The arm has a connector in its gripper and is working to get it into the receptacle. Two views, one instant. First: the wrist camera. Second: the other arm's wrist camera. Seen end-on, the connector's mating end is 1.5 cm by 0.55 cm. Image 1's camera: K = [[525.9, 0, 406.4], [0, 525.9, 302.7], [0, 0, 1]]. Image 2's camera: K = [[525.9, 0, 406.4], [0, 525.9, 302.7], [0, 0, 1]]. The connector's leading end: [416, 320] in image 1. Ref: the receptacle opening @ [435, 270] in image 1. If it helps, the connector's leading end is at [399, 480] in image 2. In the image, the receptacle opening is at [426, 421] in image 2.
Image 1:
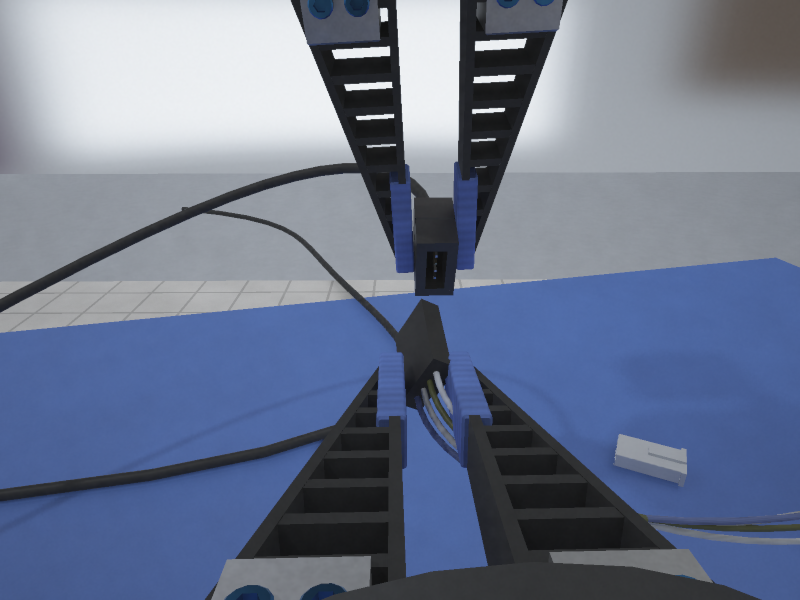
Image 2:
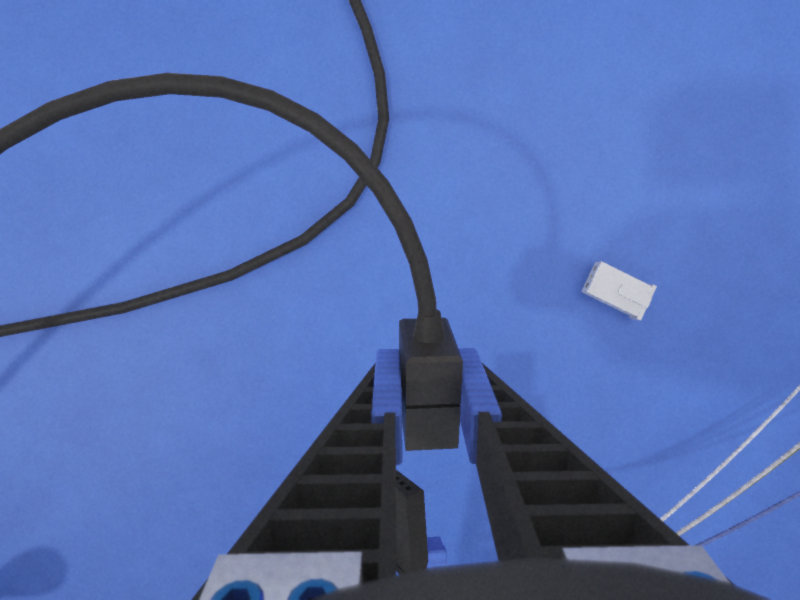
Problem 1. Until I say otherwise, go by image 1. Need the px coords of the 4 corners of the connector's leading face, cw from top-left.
[421, 297], [438, 305], [411, 342], [395, 336]

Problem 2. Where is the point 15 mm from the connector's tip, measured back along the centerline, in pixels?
[421, 355]

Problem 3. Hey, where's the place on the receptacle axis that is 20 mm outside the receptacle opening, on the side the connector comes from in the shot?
[440, 319]

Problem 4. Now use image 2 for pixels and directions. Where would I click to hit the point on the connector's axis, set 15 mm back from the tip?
[402, 530]

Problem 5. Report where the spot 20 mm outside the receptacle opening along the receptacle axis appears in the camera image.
[425, 484]

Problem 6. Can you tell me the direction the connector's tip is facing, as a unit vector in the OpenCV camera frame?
[-0.06, -0.98, -0.21]

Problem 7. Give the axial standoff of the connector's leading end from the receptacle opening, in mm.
19.5

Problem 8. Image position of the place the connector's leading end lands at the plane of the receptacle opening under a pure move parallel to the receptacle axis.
[399, 419]

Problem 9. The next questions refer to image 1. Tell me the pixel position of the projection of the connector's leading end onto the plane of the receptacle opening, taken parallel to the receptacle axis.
[413, 274]

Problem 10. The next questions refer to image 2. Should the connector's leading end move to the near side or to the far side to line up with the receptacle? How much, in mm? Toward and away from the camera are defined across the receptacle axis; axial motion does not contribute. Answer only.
0.6 mm to the near side

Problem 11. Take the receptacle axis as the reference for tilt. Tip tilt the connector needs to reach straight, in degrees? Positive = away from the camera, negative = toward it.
-11°

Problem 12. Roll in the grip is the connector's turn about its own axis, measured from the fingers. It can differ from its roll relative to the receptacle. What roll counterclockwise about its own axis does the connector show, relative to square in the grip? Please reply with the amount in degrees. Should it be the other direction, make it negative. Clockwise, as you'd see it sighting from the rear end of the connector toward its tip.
-29

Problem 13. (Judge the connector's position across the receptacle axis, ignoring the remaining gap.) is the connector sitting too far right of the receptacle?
no

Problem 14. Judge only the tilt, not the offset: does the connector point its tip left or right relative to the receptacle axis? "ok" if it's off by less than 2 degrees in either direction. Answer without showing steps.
left

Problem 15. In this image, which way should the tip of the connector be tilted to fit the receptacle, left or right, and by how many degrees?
Right, 4 degrees

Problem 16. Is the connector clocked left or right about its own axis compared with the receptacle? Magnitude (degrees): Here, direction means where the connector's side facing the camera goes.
29 degrees right

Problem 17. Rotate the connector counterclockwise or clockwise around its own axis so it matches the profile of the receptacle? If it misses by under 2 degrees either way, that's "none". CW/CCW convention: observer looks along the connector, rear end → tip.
counterclockwise

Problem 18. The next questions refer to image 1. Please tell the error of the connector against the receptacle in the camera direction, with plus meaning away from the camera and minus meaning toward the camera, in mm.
+0.7 mm

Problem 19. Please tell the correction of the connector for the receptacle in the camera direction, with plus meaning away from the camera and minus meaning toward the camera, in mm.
-0.7 mm
